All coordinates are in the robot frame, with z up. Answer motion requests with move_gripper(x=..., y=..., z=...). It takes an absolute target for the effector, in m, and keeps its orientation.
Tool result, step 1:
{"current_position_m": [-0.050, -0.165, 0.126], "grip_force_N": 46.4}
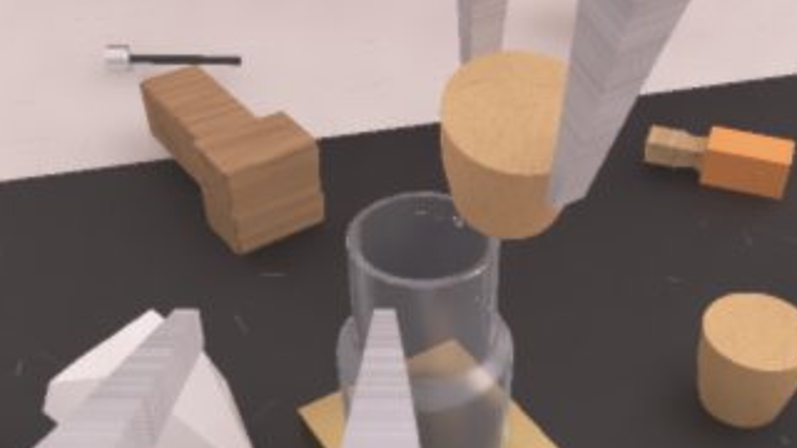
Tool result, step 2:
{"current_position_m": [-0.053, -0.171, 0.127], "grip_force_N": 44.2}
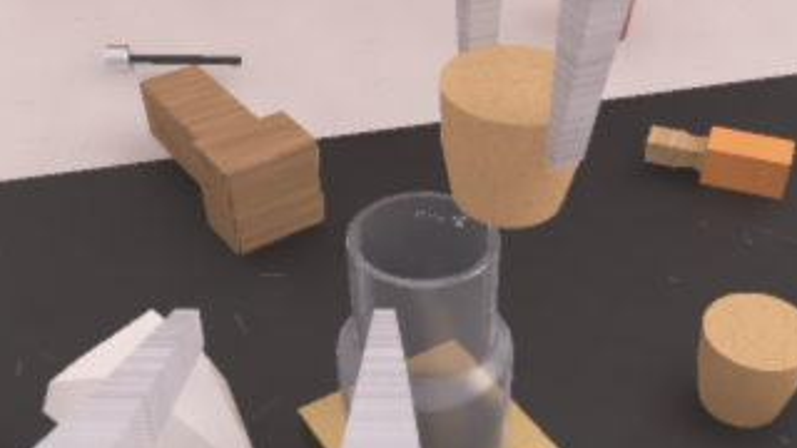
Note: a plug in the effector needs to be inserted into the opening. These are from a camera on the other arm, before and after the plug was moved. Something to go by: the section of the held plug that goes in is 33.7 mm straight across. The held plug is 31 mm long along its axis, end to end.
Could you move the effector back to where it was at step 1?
move_gripper(x=-0.050, y=-0.165, z=0.126)
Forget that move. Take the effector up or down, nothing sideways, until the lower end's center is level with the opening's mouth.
move_gripper(x=-0.053, y=-0.171, z=0.115)
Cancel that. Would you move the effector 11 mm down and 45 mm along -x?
move_gripper(x=-0.098, y=-0.171, z=0.116)
